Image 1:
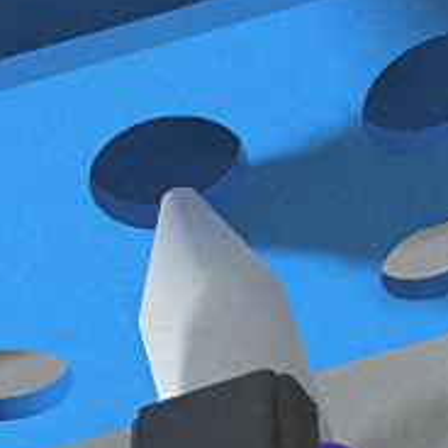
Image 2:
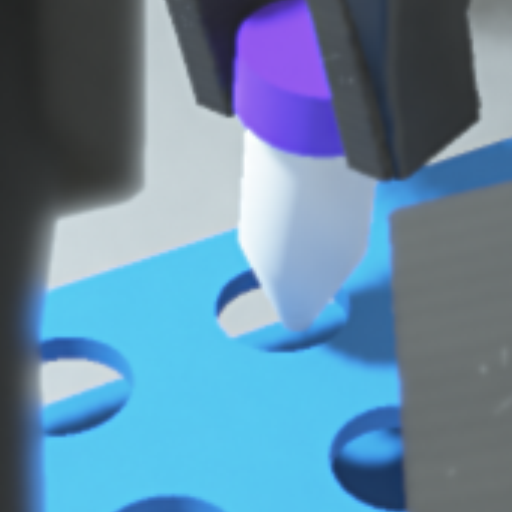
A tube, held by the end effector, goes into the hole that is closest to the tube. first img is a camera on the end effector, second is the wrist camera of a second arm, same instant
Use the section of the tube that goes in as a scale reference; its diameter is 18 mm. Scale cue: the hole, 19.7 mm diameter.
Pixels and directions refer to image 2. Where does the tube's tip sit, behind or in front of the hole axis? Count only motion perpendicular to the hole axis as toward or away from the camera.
In front
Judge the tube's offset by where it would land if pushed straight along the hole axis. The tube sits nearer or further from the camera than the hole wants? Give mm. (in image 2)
Nearer, 3.4 mm.
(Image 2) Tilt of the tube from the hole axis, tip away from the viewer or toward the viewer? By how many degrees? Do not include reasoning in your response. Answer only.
4 degrees away
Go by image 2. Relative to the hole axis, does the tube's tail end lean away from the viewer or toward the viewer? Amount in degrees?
4 degrees toward
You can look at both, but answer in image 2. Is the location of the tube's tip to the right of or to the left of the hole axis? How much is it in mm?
2.0 mm right
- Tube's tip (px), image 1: [179, 198]
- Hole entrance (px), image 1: [170, 176]
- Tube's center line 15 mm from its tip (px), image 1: [210, 300]
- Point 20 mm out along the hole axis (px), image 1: [204, 309]
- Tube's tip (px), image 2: [296, 320]
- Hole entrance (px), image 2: [282, 306]
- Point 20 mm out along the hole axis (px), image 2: [282, 196]
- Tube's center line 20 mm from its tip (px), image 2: [306, 216]
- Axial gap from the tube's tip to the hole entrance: 0.4 mm
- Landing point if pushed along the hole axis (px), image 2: [296, 322]
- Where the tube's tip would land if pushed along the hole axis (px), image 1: [178, 196]
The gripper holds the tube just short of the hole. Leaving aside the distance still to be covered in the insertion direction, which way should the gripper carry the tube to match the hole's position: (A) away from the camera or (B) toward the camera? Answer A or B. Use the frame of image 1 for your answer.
B
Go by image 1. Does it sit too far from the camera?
Yes.
